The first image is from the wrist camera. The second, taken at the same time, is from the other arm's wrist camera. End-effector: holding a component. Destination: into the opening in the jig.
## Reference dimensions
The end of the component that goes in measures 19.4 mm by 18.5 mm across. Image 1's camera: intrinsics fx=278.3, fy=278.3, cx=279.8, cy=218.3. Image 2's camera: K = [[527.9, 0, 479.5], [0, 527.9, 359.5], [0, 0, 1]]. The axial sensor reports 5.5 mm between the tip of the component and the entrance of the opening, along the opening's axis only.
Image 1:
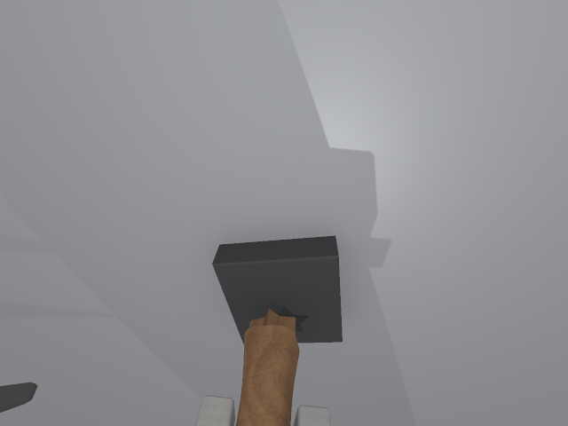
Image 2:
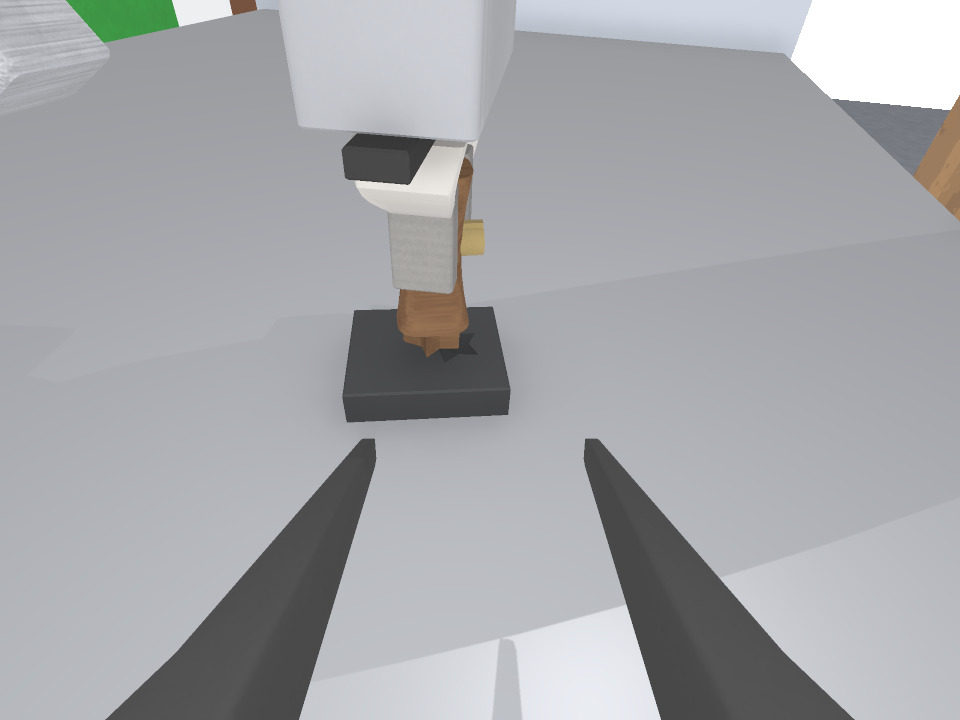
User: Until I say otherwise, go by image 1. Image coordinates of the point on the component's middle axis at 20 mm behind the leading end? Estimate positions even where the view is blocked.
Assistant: (269, 371)
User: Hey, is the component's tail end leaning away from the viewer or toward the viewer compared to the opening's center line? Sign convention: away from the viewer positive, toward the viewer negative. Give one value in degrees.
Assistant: 0
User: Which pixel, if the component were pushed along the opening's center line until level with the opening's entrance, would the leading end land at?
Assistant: (275, 312)
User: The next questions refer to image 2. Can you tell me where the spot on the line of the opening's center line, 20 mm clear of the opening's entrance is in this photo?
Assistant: (452, 297)
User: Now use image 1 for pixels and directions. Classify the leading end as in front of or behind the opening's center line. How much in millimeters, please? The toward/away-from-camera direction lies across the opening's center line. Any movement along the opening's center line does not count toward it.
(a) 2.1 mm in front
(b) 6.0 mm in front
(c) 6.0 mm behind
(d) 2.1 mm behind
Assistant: b
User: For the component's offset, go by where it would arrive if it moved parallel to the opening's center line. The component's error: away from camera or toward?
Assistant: Toward the camera.
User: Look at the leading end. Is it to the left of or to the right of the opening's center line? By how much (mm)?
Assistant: 5.5 mm left
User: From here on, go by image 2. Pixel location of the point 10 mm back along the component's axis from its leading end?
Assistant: (432, 316)
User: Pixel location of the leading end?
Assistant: (433, 339)
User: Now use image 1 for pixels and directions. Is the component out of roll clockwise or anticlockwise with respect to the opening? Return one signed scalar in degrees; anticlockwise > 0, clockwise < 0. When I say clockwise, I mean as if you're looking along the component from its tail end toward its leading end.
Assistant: 3
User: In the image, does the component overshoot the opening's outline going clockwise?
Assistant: No.
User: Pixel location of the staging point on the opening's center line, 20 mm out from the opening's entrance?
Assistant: (284, 366)
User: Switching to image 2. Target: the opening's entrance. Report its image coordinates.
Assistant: (452, 344)
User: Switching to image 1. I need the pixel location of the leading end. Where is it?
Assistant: (274, 323)
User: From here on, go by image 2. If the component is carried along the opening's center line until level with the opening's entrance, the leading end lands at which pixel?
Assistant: (433, 352)
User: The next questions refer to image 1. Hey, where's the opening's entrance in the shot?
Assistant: (287, 321)
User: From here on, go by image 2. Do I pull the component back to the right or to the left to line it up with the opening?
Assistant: right
